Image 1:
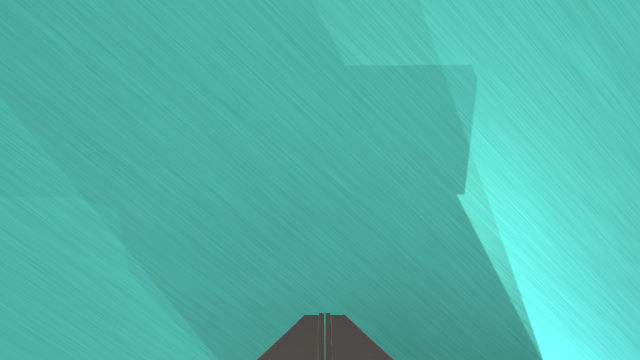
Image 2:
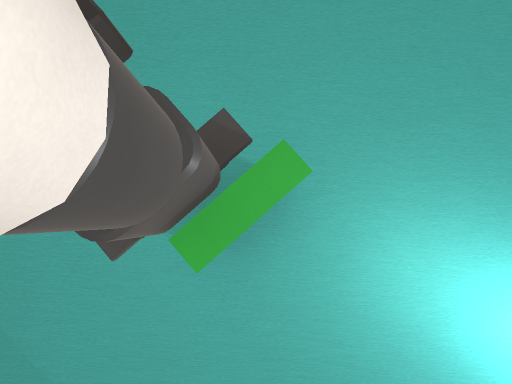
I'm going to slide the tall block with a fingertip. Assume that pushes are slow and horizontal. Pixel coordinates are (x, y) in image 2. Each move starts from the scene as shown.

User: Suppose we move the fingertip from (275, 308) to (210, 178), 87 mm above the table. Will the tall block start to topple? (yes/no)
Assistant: yes

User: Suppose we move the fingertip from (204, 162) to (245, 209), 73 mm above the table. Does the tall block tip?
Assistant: Yes
